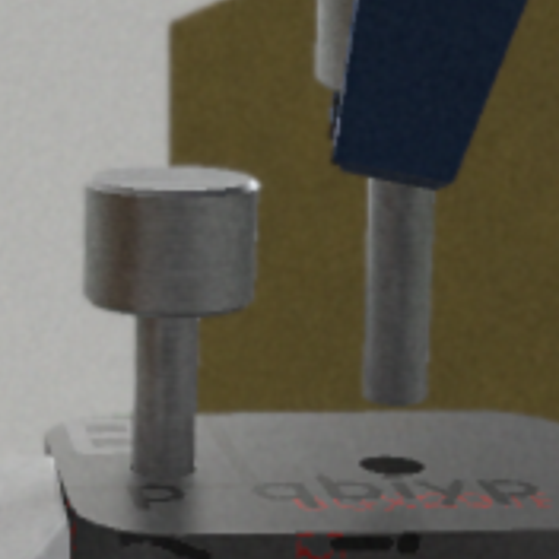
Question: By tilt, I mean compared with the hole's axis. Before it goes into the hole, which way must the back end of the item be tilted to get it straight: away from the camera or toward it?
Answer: The back end must be tilted 8° away from the camera.

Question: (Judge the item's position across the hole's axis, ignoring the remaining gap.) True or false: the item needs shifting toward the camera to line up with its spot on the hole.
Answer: True

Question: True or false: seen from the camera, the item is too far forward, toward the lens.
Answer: False

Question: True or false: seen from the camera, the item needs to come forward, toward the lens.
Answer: True
